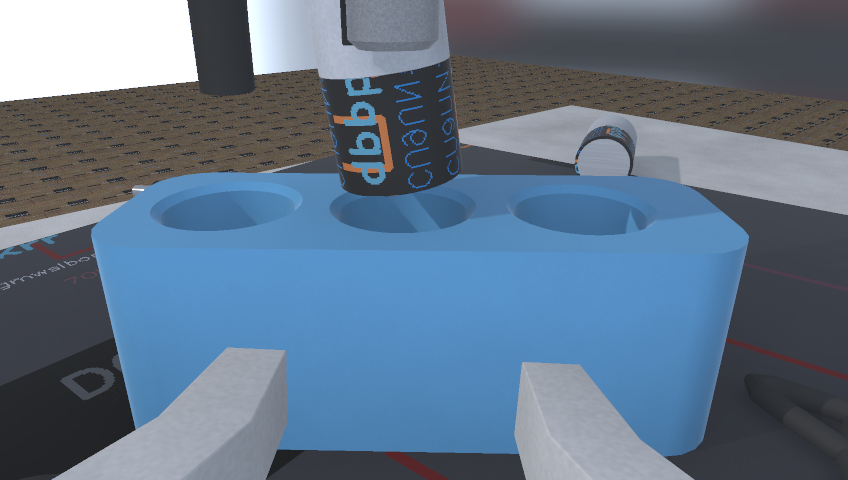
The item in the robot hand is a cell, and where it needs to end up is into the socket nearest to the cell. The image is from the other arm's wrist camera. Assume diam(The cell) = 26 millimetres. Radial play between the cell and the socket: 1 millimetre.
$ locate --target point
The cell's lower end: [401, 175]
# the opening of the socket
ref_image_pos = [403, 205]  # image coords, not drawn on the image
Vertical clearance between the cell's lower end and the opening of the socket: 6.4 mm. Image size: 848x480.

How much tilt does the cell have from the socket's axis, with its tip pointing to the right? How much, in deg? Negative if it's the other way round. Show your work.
Tip at [401, 175]
20 mm back along its center line: [386, 80]
If it were straight, that would be at [400, 79]
The difference has a component of 13.8 px to the left
At about 5.02 px/mm, that's 13.8 / 5.02 = 2.7 mm
Its top leans asin(2.7 / 20) = 8° that way, so its tip points to the right
So: 8
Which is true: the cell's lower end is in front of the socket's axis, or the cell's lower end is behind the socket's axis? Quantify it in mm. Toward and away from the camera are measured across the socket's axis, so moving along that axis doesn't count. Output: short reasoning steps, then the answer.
Tip at [401, 175], socket at [403, 205]
Gap along the axis ≈ 6.4 mm
Pushed straight in, it lands at [402, 204]
Its miss has a component of 1.2 px away from the viewer
Scale that way ≈ 1.57 px/mm
Offset = 1.2 / 1.57 = 0.8 mm
So: 0.8 mm behind
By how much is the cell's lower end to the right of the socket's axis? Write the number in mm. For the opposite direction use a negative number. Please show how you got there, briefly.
Tip at [401, 175], socket at [403, 205]
Gap along the axis ≈ 6.4 mm
Pushed straight in, it lands at [402, 204]
Its miss has a component of 1.0 px to the left
Scale that way ≈ 4.64 px/mm
Offset = 1.0 / 4.64 = 0.2 mm
So: -0.2
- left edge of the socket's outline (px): [338, 205]
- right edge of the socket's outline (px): [468, 204]
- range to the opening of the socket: 13.1 cm
